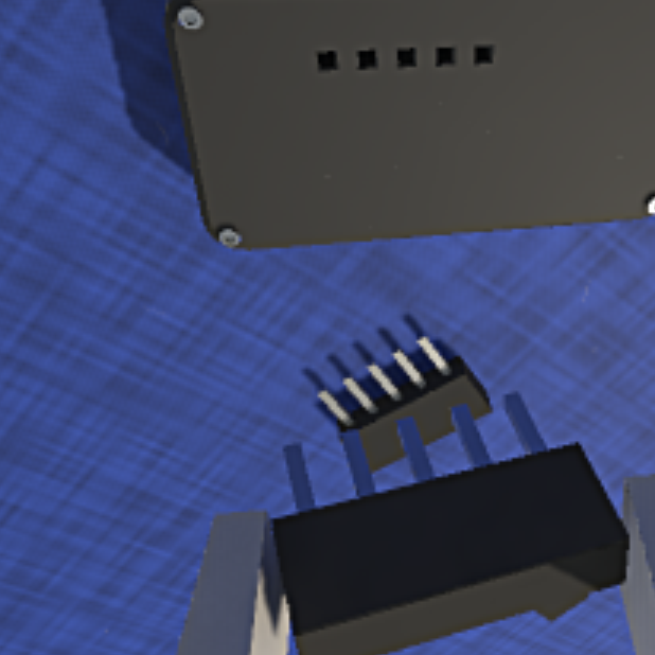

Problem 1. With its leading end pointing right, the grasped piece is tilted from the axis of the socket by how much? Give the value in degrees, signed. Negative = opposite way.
-6.7
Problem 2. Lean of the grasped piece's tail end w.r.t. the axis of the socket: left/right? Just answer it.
right
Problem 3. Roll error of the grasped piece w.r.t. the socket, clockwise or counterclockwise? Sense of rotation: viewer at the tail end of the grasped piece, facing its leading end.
counterclockwise
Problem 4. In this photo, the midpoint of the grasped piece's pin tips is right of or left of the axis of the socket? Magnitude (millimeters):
14 mm left
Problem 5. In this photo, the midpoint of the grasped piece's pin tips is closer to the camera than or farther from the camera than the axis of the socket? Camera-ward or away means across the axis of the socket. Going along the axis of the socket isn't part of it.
farther
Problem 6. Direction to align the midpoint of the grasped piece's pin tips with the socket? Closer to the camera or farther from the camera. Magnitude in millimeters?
14 mm closer
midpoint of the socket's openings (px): [406, 57]
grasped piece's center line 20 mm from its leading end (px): [442, 526]
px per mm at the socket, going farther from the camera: 4.7
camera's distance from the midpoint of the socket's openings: 21.3 cm
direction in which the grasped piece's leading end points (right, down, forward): [-0.34, -0.61, 0.71]
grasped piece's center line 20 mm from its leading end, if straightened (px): [424, 529]
